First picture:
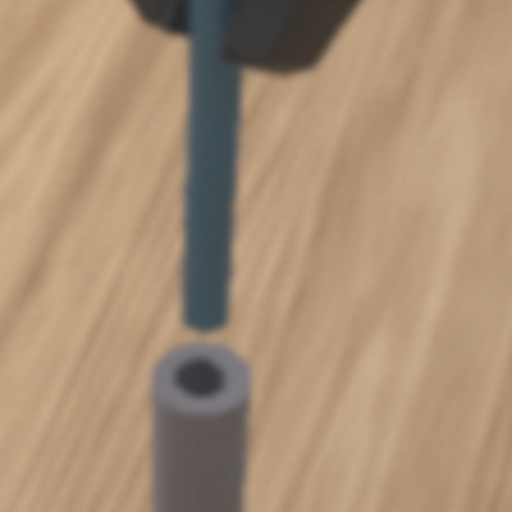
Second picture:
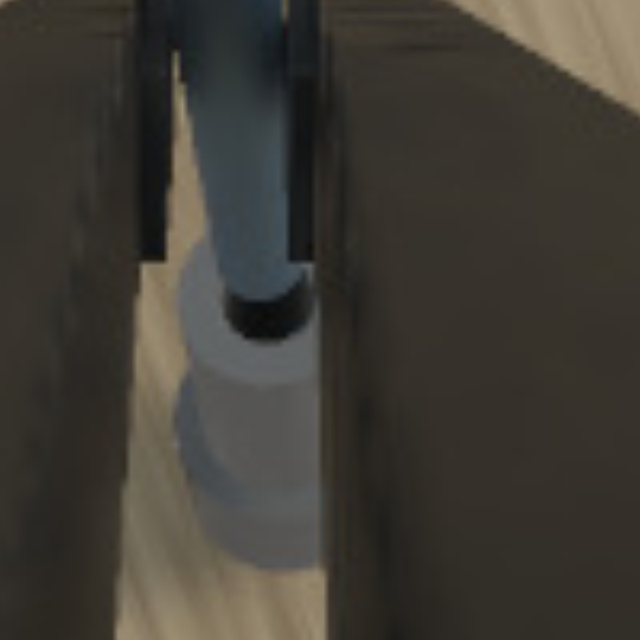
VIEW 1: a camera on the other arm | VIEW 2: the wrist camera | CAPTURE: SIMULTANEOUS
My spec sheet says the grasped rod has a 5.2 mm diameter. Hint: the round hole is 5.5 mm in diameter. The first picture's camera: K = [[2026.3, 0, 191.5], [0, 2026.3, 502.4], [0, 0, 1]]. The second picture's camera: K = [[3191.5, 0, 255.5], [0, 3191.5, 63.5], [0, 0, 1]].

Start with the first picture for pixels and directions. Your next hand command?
It's lined up and straight, so guide it straight in.
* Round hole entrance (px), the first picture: [201, 377]
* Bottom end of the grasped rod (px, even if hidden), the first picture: [204, 319]
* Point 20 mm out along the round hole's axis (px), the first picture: [206, 238]
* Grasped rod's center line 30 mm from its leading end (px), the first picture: [214, 89]
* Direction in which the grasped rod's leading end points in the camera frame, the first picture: [-0.03, 0.64, 0.77]
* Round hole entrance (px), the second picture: [266, 298]
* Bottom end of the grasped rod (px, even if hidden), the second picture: [260, 260]
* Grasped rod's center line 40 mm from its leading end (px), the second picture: [227, 30]
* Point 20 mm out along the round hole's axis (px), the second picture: [255, 205]
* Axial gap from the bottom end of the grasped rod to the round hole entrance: 8.7 mm
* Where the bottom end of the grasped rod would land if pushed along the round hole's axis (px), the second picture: [264, 298]
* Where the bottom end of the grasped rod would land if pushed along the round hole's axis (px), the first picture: [202, 377]
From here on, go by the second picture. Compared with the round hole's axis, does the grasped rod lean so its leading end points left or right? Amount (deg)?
0 degrees
